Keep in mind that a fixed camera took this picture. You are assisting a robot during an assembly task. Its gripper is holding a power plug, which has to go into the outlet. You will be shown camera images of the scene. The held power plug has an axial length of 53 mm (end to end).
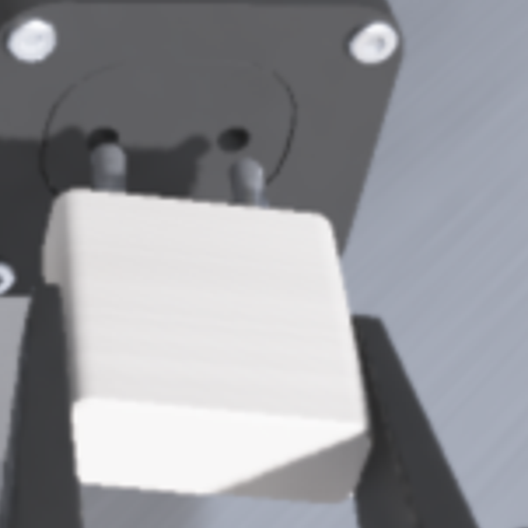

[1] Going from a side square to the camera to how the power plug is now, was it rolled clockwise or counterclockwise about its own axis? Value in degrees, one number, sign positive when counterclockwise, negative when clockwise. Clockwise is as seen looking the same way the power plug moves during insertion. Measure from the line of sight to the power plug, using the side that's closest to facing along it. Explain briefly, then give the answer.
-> Across its tip, its midline runs from (91, 152) to (259, 170)
Square to the camera, that would run from (91, 171) to (261, 151)
So it's rolled about 17° clockwise
So: -17
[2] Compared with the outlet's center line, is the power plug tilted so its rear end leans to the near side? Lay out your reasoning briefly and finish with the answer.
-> If it were straight, the power plug would be seen about 44° from end-on
It's seen about 41° from end-on
Its rear end leans 44 - 41 = 3° to the near side, so its tip points to the far side
So: Yes
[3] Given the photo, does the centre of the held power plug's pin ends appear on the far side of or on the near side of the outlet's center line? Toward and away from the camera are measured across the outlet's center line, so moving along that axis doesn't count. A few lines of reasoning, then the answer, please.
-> Tip at (176, 161), outlet at (168, 139)
Gap along the axis ≈ 9.2 mm
Pushed straight in, it lands at (162, 117)
Its miss has a component of 22.9 px to the near side
Scale that way ≈ 5.25 px/mm
Offset = 22.9 / 5.25 = 4.4 mm
So: Near side
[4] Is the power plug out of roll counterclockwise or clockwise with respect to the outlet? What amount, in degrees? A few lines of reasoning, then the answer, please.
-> Across its tip, its midline runs from (91, 152) to (259, 170)
Matched to the outlet, that would run from (91, 154) to (260, 168)
So it's rolled about 2° clockwise
So: Clockwise, 2°
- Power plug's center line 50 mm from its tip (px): (211, 438)
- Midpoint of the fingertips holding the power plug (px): (199, 322)
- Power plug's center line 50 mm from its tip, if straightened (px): (263, 444)
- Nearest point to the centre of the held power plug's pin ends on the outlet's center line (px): (181, 183)
